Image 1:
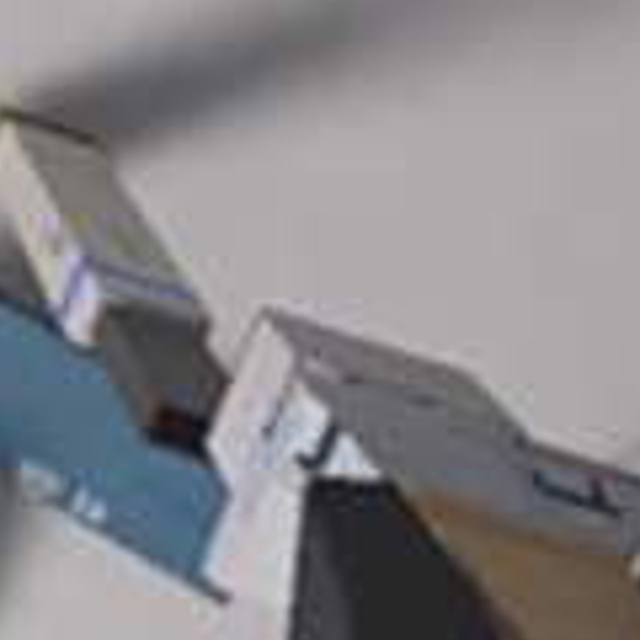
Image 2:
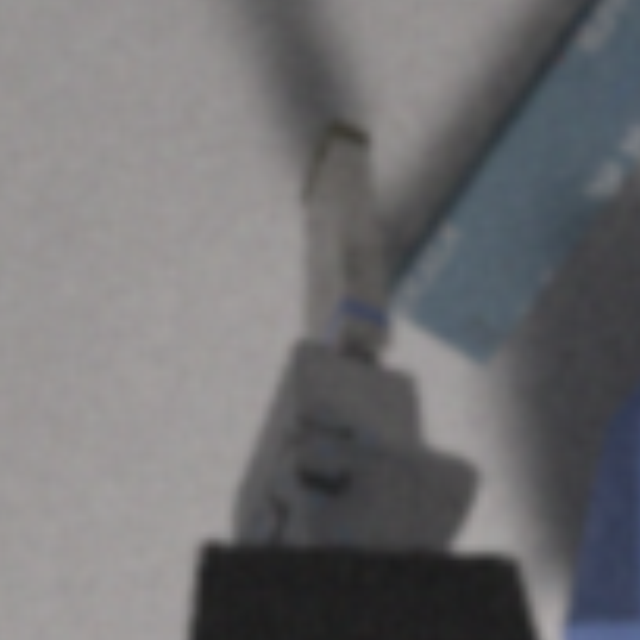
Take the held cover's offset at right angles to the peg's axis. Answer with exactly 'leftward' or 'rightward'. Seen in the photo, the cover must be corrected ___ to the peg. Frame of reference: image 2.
rightward

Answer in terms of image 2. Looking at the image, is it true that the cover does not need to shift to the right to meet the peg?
No

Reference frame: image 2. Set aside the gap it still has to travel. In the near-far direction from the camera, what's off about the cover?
It's too near the camera.

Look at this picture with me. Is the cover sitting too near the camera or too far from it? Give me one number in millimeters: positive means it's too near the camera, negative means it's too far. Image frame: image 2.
+9.1 mm

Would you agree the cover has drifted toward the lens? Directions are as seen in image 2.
Yes
